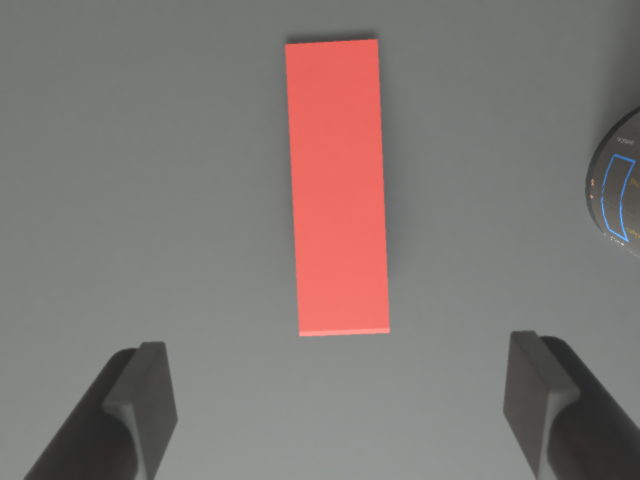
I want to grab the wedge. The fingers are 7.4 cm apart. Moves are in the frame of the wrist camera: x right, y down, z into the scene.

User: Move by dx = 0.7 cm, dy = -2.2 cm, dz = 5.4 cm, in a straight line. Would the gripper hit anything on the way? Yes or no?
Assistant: No

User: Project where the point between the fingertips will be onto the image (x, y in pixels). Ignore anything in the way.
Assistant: [354, 267]

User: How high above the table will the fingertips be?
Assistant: 5.5 cm
